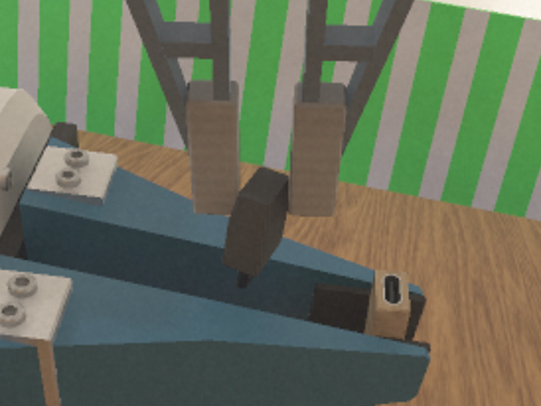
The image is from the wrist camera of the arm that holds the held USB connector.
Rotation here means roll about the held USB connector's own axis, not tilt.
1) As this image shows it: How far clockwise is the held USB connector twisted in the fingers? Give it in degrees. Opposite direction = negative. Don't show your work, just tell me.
22

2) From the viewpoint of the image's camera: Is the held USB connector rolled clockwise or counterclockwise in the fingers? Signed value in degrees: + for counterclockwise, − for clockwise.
-22

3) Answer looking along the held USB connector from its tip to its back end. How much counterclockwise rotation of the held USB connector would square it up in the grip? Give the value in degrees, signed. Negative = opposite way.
-22
